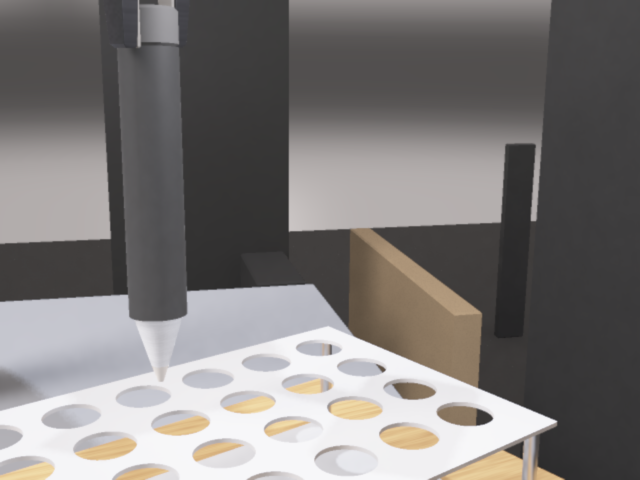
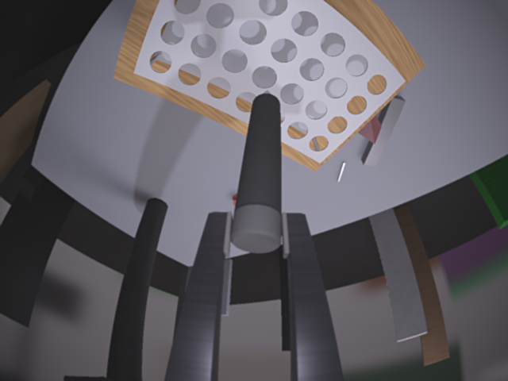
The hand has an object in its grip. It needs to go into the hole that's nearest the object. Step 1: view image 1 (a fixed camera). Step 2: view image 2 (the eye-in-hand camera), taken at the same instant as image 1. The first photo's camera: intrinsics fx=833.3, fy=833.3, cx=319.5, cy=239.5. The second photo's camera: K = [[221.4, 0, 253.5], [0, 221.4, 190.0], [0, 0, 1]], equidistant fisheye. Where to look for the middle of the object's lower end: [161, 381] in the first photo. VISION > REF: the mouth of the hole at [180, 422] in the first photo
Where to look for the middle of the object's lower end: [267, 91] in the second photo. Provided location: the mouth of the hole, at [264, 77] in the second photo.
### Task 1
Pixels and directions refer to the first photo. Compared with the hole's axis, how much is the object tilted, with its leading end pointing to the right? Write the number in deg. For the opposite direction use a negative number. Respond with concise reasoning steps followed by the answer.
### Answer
Leading end at [161, 381]
50 mm back along its center line: [155, 229]
If it were straight, that would be at [155, 231]
The difference has a component of 0.2 px to the left
At about 3.24 px/mm, that's 0.2 / 3.24 = 0.1 mm
Its rear end leans asin(0.1 / 50) = 0° that way
Answer: 0
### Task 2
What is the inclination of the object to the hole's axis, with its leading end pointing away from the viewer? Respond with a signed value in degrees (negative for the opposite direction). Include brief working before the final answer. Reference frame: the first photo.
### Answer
If it were straight, the object would be seen about 67° from end-on
It's seen about 72° from end-on
Its rear end leans 72 - 67 = 5° away from the viewer, so its leading end points toward the viewer
Answer: -5
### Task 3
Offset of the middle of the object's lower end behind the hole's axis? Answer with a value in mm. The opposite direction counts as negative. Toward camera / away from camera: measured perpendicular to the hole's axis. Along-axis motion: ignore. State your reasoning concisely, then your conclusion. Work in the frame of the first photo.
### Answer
The first photo: leading end at [161, 381], hole at [180, 422]
The second photo: leading end at [267, 91], hole at [264, 77]
Let g be the gap along the axis, d the offset away from the first photo's camera, and s the offset to the right in the first photo
s ≈ -6.0 mm
In the first photo it looks 13.6 mm out along the axis: 0.9 g + 0.43 d = 13.6
In the second photo it looks 1.4 mm across the axis (right is positive): -0.9 d - 0.44 s = 1.4
Solving: g = 14.5 mm, d = 1.4 mm
Answer: 1.4
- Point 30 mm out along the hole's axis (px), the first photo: [178, 336]
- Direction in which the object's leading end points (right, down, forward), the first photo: [0.01, 0.99, 0.16]
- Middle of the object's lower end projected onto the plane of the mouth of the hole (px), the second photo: [266, 84]
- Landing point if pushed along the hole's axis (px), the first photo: [162, 422]
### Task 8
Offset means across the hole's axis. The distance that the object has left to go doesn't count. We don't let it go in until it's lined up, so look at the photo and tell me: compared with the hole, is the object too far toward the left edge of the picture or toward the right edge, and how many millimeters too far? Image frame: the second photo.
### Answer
Toward the right edge, 1.4 mm
